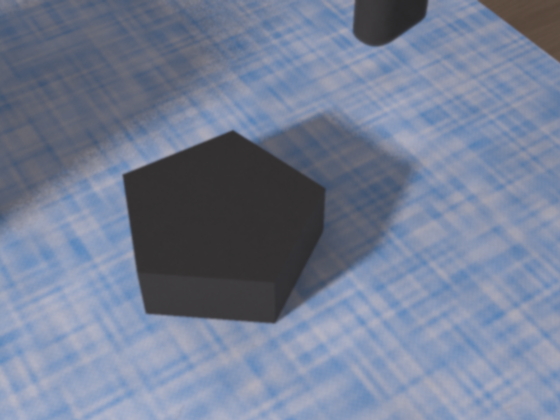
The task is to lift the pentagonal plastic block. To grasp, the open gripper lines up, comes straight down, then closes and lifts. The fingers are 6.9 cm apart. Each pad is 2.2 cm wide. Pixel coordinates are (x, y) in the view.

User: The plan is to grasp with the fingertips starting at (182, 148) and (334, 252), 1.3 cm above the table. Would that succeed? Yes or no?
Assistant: Yes
